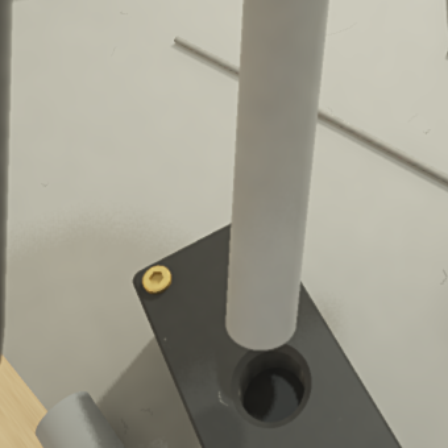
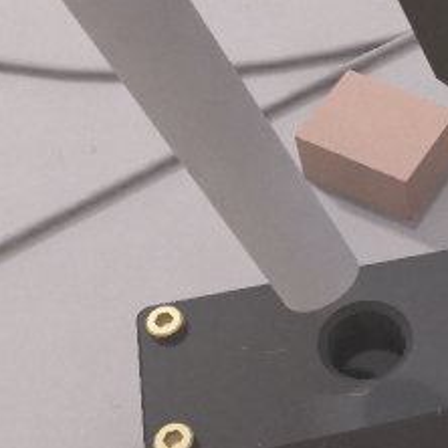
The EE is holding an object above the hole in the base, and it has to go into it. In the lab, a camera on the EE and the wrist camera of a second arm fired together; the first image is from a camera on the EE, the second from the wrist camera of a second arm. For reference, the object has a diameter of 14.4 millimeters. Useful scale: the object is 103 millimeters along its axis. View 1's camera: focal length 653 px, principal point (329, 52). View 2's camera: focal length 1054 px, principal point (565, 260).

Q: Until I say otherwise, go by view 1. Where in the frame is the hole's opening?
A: (271, 383)
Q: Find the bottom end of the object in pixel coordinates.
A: (261, 322)
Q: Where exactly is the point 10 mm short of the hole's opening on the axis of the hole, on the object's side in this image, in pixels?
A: (268, 367)
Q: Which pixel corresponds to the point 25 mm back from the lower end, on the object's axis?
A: (269, 221)
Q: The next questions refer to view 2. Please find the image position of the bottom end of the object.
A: (320, 280)
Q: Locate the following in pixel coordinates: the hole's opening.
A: (365, 340)
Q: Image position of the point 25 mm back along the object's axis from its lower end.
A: (246, 172)
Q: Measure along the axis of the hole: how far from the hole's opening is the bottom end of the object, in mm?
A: 19.7 mm
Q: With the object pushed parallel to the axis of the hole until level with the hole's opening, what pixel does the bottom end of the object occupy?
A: (334, 337)
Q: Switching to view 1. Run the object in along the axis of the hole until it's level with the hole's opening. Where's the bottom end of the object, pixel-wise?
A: (267, 356)
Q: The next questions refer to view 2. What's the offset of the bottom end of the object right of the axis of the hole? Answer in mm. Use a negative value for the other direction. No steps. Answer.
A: -5.4
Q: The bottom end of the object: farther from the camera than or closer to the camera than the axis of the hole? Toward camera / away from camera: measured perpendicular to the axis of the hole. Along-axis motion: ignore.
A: Farther
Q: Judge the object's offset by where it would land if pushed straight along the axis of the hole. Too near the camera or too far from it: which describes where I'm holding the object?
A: Too far from it.
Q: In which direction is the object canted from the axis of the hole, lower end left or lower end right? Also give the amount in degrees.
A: 17° right
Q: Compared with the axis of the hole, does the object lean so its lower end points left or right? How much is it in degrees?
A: 17° right
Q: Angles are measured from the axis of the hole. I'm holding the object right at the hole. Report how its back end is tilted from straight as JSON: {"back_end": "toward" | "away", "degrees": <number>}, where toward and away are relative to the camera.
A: {"back_end": "away", "degrees": 19}
